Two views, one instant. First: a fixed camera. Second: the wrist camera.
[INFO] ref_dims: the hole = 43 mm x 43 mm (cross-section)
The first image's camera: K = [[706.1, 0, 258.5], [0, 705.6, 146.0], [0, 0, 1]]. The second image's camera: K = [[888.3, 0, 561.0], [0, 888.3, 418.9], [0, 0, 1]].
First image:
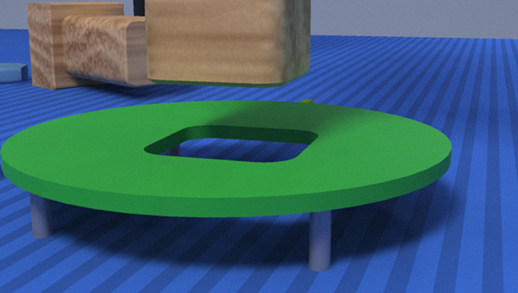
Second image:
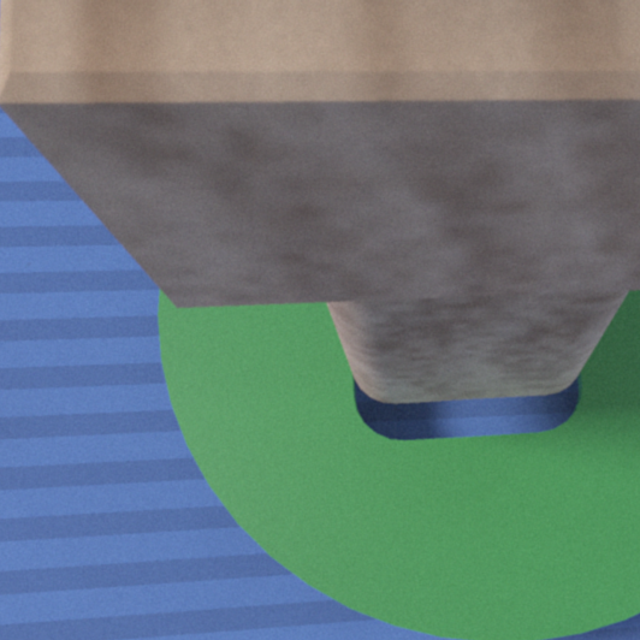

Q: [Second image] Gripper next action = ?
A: It's lined up and straight, so slide it straight in.

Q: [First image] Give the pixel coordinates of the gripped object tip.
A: [232, 77]

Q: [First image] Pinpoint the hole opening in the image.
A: [234, 141]

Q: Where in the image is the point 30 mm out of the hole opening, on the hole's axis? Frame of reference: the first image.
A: [233, 35]

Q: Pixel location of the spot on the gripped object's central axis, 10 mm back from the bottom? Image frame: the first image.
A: [231, 41]

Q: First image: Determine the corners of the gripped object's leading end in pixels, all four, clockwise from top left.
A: [144, 83], [196, 68], [309, 72], [276, 88]

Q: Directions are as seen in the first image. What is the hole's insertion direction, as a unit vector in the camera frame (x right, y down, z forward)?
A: [0.00, 0.97, 0.22]

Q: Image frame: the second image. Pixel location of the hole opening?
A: [465, 326]

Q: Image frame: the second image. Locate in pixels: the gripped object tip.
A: [463, 291]

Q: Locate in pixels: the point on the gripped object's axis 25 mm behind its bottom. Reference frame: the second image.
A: [468, 232]

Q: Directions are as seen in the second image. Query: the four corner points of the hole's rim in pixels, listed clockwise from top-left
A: [345, 224], [566, 217], [586, 429], [355, 443]

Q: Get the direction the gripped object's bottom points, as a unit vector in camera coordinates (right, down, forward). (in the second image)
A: [-0.13, 0.20, 0.97]

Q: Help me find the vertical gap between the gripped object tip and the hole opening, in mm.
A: 18.4

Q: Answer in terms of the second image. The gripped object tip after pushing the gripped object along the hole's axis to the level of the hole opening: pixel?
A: [461, 324]

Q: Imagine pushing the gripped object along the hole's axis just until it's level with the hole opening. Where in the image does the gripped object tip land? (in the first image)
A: [232, 142]
